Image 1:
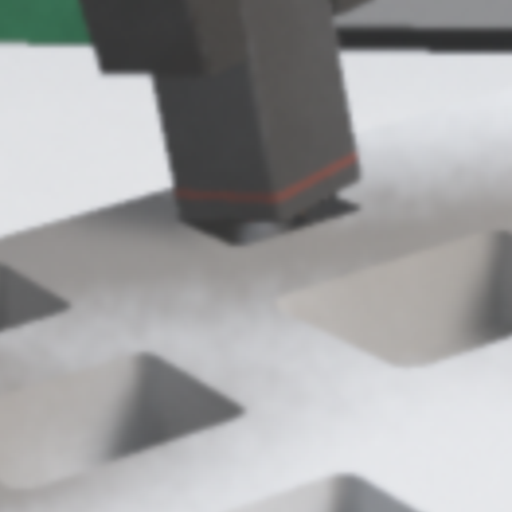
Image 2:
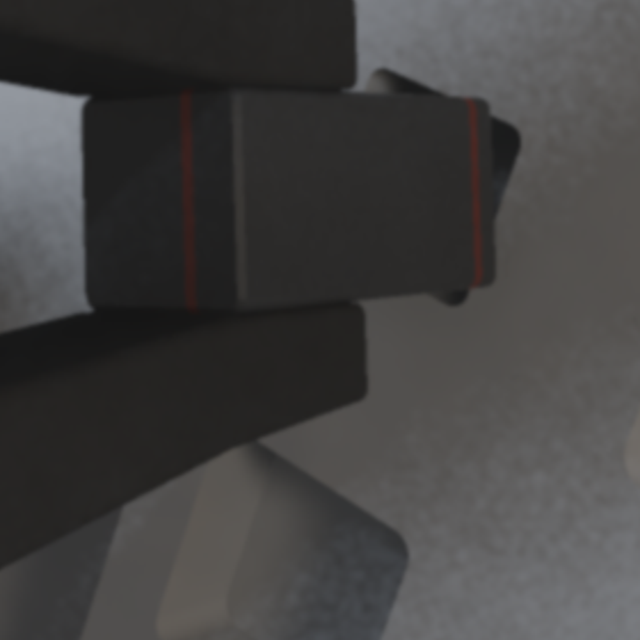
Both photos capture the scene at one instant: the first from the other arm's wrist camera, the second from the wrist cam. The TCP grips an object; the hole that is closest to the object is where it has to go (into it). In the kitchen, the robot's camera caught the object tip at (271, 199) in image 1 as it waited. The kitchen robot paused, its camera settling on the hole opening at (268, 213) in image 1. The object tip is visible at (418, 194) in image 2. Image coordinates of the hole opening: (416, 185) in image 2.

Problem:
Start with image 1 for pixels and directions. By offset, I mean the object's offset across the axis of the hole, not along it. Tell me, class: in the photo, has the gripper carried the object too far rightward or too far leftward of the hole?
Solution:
It has carried it too far rightward.

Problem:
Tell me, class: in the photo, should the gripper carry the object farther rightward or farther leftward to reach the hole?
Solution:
It should carry it farther leftward.

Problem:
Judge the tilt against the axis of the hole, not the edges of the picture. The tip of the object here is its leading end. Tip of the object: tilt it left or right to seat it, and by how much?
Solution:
Left by 2°

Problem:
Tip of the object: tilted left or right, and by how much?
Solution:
Right by 2°

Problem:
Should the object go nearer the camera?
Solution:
No

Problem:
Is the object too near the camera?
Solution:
Yes

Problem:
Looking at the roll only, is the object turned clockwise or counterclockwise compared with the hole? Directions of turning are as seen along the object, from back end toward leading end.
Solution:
Counterclockwise

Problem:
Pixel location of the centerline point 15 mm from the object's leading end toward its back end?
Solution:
(250, 91)

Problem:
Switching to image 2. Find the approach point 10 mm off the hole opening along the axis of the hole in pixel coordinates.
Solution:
(361, 185)

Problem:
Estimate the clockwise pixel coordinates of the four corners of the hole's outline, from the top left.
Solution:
(373, 62), (526, 131), (461, 313), (315, 234)

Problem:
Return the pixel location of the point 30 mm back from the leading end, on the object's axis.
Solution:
(222, 199)

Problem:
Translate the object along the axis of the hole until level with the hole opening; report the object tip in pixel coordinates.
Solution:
(431, 194)

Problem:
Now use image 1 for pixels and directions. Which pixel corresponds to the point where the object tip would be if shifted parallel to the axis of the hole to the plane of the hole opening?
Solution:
(273, 216)
